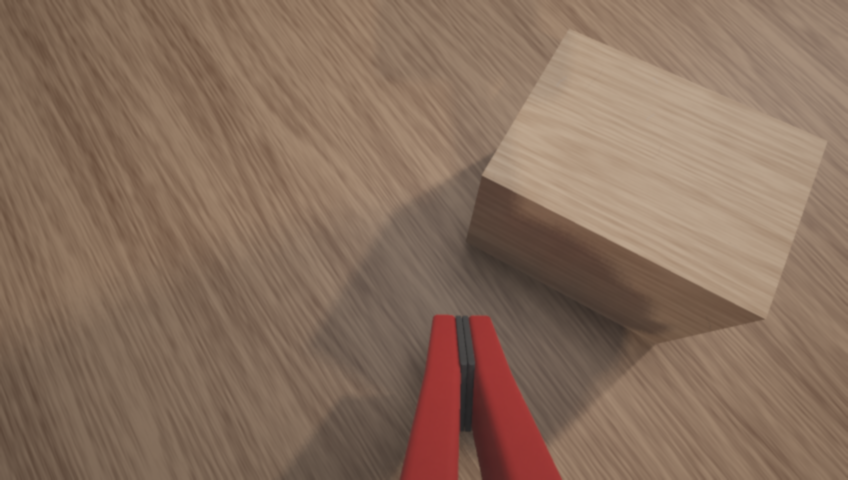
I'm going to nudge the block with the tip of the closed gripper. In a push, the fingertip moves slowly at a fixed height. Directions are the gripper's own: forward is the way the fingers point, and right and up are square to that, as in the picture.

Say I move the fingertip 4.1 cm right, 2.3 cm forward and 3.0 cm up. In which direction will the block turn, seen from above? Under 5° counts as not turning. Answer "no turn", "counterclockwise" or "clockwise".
no turn

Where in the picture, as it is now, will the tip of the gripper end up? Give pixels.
(583, 233)

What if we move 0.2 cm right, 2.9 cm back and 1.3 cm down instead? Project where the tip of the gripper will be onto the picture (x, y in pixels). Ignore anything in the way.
(473, 450)

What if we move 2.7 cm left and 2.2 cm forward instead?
(381, 310)
